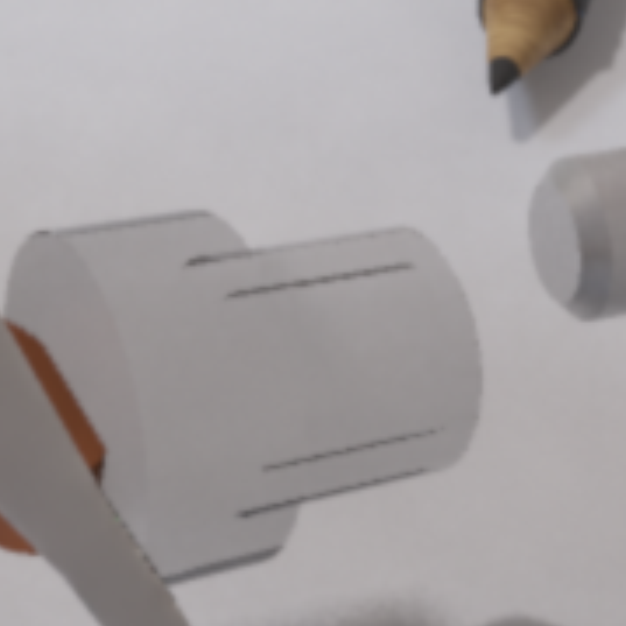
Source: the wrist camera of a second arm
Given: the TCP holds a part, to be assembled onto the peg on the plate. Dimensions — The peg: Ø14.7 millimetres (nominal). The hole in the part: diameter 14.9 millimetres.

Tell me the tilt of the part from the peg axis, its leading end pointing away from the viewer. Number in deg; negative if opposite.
+10.5

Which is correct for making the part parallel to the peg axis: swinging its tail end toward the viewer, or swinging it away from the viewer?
away

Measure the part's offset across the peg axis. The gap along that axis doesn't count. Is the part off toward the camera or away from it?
away

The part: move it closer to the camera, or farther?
Closer

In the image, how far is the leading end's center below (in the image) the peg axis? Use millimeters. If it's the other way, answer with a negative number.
+7

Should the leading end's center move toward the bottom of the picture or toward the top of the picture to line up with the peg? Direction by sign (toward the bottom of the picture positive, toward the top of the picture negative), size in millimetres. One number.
-7

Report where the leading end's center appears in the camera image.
(416, 348)

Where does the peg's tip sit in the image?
(553, 243)

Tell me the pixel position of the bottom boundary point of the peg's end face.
(564, 303)

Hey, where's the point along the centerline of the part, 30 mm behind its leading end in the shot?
(87, 413)

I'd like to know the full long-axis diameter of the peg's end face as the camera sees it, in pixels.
122 px

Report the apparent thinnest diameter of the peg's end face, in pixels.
49 px

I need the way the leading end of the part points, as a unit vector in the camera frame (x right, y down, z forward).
[0.83, -0.17, 0.53]

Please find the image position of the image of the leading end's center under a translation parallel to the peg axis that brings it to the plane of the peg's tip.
(551, 323)

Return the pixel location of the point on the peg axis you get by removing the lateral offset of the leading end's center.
(415, 267)

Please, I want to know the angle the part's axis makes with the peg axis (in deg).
10.5°
